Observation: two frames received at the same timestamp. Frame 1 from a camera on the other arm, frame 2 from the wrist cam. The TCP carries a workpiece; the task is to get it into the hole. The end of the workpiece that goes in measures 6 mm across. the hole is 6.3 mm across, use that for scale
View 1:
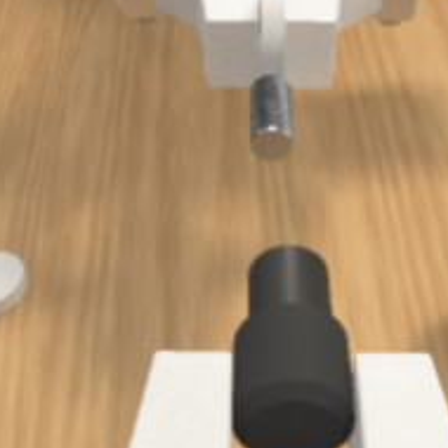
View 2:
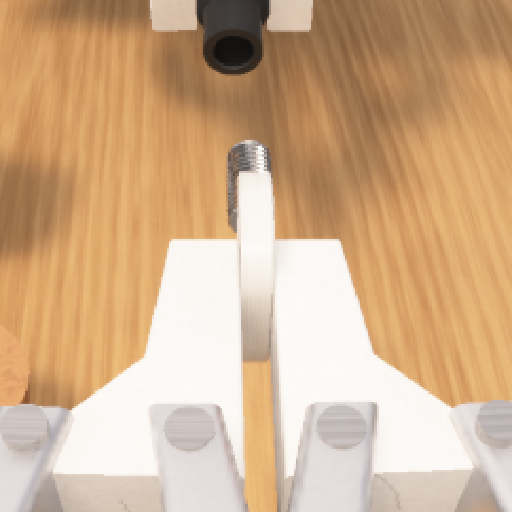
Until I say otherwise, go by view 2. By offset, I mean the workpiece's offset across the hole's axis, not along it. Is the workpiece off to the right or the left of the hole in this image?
The right
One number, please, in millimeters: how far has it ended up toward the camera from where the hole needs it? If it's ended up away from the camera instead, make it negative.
+2.0 mm
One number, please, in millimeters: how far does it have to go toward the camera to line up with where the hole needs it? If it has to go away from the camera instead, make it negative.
-2.0 mm
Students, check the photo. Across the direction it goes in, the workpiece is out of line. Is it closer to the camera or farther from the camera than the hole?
Closer
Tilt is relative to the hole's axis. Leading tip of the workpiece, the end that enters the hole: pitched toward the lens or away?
Away
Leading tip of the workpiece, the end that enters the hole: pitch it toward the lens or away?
Toward the lens
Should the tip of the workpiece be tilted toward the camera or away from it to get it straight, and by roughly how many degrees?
Toward the camera, 6°
